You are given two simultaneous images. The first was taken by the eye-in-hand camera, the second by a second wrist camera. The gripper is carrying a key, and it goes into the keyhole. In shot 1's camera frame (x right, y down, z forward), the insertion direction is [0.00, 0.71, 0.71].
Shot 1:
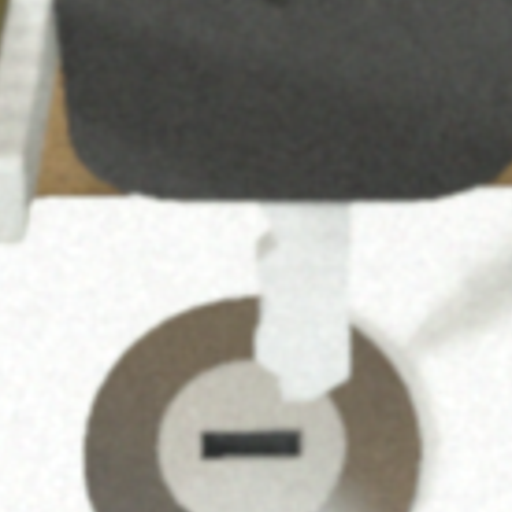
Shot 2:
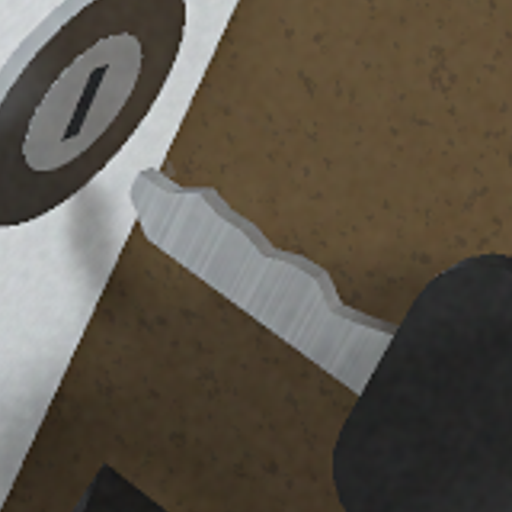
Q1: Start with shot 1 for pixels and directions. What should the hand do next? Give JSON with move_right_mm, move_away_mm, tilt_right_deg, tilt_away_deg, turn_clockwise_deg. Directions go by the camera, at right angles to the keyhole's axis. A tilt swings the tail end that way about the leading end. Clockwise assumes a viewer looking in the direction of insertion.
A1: {"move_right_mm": -3.1, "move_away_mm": -0.6, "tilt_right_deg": 0, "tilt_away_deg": 0, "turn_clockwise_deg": -1}
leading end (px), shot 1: [296, 386]
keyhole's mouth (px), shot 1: [251, 444]
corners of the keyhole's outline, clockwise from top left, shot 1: [201, 431], [301, 429], [302, 457], [200, 460]
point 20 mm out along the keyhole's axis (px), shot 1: [247, 289]
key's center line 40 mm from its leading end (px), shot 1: [296, 19]
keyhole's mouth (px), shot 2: [84, 102]
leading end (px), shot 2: [140, 180]
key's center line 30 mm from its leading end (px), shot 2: [449, 405]
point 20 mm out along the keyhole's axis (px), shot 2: [286, 249]
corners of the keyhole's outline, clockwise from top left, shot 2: [91, 69], [108, 63], [77, 134], [60, 141]
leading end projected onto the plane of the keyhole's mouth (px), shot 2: [75, 132]
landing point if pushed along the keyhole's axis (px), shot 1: [296, 435]
